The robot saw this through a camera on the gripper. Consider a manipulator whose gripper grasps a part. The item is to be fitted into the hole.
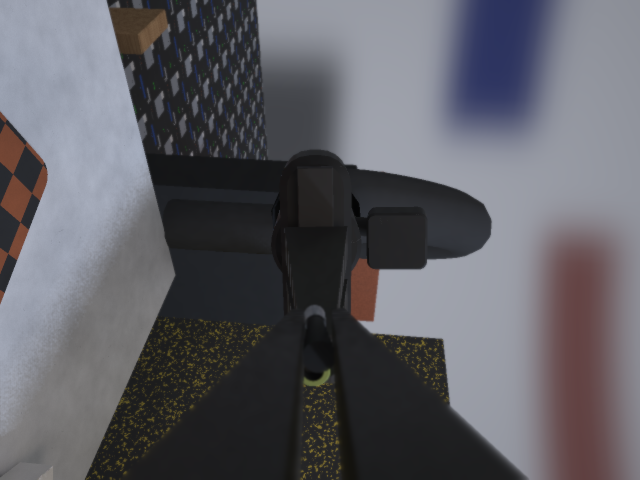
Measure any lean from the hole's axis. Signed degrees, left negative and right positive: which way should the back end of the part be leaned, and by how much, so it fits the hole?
-2°
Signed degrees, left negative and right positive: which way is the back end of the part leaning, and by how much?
+2°
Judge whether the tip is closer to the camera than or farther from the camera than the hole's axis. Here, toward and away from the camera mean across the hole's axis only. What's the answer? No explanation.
Closer
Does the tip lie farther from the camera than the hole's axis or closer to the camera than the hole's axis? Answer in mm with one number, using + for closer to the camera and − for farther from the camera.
23
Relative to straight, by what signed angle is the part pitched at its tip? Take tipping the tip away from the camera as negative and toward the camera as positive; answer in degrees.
-2°
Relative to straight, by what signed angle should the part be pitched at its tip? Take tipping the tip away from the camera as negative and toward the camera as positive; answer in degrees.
+2°
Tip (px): x=314, y=314
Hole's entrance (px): x=313, y=371
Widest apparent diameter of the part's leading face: 20 px
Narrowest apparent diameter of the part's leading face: 19 px
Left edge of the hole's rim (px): x=302, y=371
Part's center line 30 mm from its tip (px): x=318, y=354
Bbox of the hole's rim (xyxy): [302, 362, 323, 381]
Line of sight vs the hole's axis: 30°
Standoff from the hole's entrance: 2 mm
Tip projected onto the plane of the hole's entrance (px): x=314, y=311
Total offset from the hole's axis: 23 mm
